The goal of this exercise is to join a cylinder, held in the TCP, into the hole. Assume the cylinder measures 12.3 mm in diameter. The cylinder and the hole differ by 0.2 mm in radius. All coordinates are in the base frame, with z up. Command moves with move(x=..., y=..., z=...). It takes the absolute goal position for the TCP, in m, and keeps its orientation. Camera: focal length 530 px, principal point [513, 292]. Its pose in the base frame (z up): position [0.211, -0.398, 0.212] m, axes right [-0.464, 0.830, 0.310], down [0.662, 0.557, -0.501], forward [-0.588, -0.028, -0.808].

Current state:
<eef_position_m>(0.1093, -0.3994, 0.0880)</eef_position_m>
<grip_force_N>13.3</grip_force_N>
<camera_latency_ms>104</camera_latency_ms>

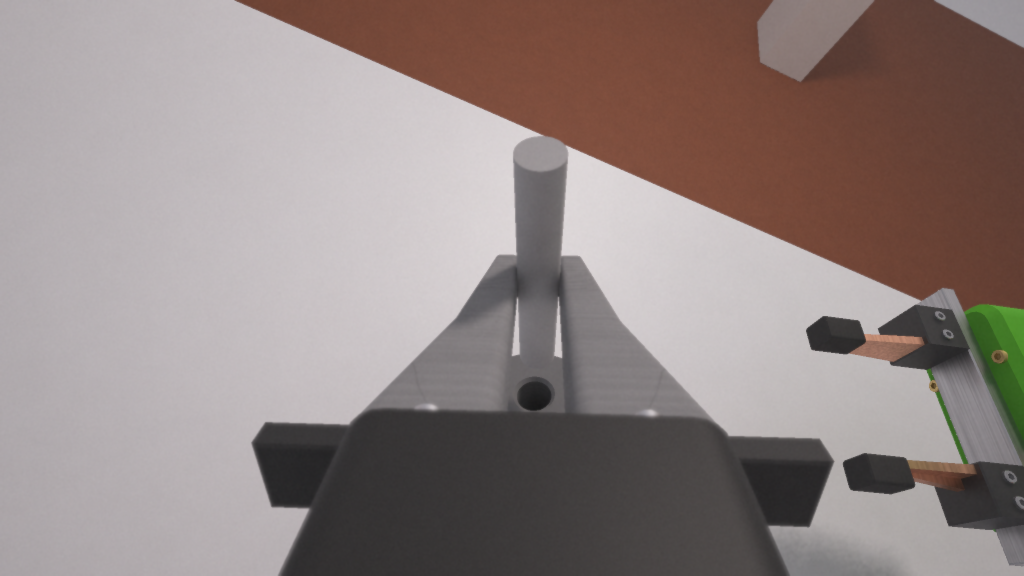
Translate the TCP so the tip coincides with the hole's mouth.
move(x=0.1159, y=-0.3916, z=0.0742)
